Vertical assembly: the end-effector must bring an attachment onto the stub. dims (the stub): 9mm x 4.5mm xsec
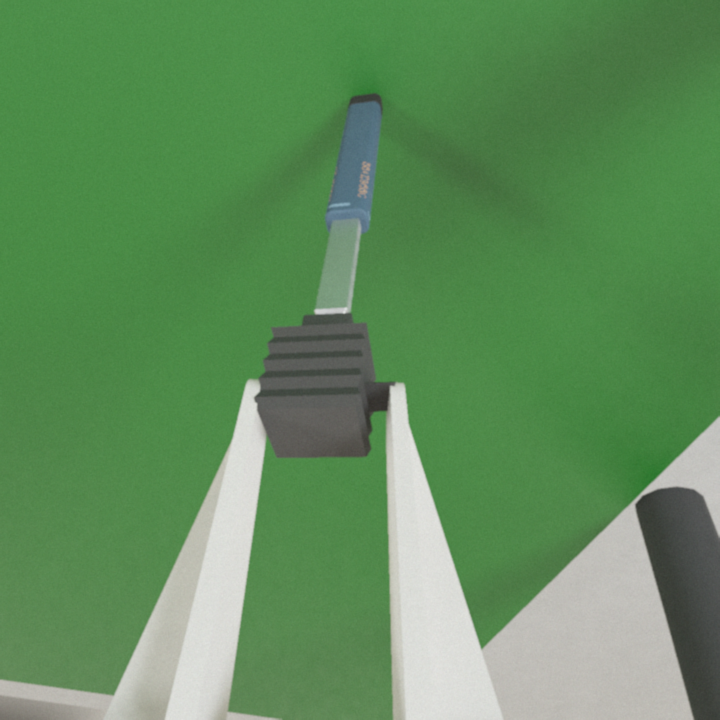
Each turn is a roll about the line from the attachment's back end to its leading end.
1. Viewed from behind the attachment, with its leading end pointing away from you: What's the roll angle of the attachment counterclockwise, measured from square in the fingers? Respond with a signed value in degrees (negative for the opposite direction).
+9
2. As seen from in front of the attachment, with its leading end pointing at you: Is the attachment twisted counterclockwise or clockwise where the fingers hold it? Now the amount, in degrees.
Clockwise, 9 degrees
